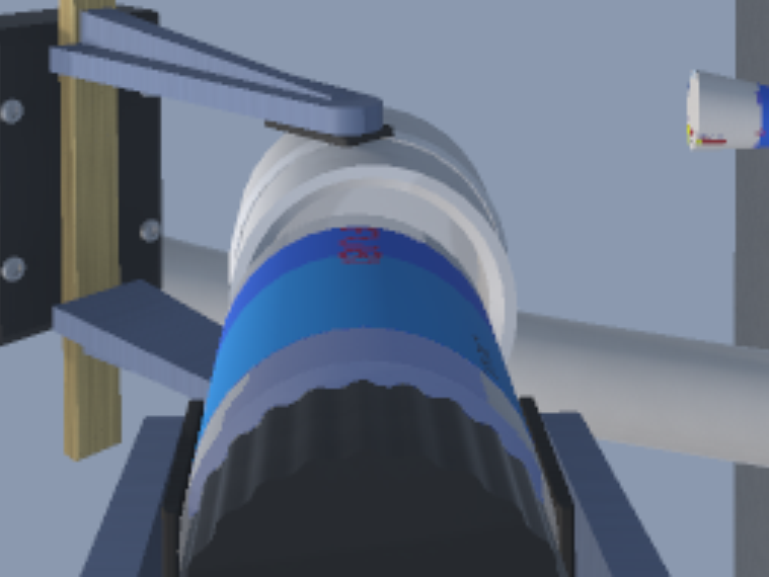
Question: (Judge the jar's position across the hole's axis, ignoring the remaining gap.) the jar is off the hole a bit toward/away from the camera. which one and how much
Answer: toward, 7.0 mm
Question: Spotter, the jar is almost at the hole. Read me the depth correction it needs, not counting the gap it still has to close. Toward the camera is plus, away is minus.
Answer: -7.0 mm
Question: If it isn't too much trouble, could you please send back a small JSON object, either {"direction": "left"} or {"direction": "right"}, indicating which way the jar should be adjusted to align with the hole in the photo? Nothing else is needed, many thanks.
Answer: {"direction": "right"}
